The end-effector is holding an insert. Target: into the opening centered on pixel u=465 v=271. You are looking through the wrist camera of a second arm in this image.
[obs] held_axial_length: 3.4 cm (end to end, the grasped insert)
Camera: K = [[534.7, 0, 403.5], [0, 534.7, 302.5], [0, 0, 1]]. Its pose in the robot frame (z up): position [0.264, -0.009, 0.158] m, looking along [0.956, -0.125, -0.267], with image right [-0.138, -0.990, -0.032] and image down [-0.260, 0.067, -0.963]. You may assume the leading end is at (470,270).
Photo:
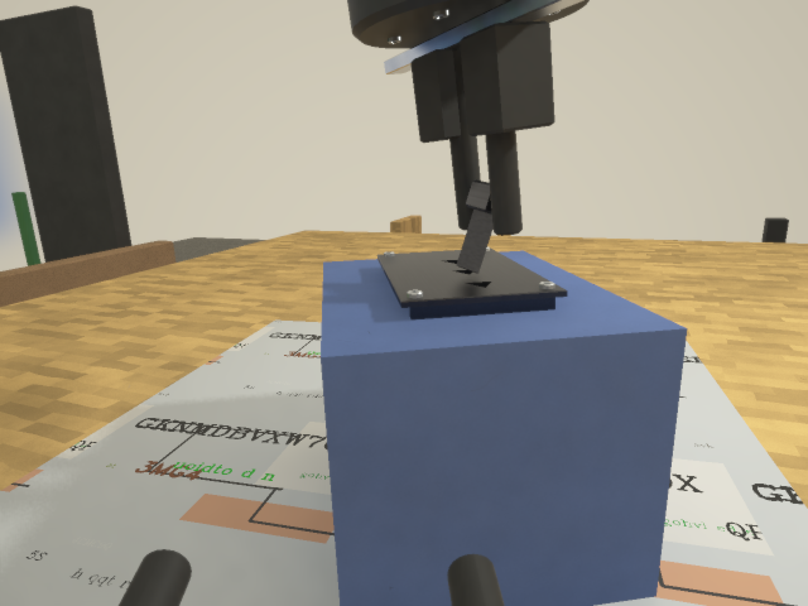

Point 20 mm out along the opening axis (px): (465,223)
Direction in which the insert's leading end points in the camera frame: [-0.28, 0.94, 0.20]
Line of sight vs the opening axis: 78°
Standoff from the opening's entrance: 3 mm
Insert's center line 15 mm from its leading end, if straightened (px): (470,232)
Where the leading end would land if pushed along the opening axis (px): (470,276)
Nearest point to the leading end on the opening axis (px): (465,265)
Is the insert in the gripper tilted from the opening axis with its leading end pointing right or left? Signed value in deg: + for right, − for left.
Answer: -17
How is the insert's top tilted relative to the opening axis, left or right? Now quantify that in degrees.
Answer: Right, 17°
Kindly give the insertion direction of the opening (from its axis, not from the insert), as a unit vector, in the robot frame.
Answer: [0.00, 0.00, -1.00]
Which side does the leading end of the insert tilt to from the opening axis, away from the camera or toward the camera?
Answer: Toward
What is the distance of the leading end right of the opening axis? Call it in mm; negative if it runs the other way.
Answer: 2
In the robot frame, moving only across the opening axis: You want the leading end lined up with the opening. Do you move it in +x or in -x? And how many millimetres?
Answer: +x, 10 mm
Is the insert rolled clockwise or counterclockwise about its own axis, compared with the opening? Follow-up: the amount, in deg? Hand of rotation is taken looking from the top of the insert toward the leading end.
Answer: Counterclockwise, 18°
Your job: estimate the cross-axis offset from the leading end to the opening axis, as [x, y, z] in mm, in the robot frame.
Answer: [9.7, -0.6, 0.0]
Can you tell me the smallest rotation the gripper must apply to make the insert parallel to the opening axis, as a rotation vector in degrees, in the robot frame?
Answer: [-18, -1, 0]
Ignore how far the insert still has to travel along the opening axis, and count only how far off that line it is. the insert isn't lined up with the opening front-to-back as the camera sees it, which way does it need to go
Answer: back, away from the camera
